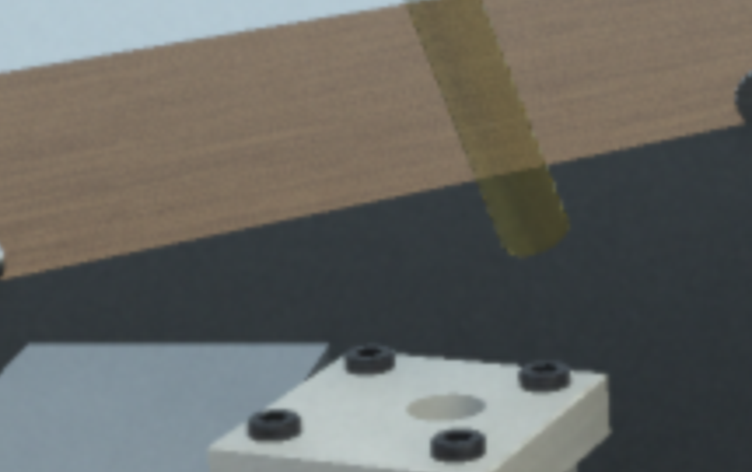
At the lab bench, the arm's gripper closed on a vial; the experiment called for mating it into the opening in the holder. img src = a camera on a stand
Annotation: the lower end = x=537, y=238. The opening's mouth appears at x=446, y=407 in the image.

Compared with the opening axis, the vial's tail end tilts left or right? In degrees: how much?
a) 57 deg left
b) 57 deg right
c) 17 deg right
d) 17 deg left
d
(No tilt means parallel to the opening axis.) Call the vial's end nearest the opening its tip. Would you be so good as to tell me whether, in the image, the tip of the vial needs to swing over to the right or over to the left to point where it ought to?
It needs to swing 17° over to the left.
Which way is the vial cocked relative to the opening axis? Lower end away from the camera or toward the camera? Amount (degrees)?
away, 10 deg
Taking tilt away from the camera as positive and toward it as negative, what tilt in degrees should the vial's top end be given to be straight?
+10°
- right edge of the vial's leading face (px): x=567, y=228
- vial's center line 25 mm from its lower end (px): x=462, y=47
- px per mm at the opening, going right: 8.8
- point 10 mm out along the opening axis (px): x=441, y=322
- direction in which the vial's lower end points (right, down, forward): [0.34, 0.89, 0.32]
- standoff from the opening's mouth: 19 mm
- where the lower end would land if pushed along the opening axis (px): x=545, y=396
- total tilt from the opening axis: 20 deg
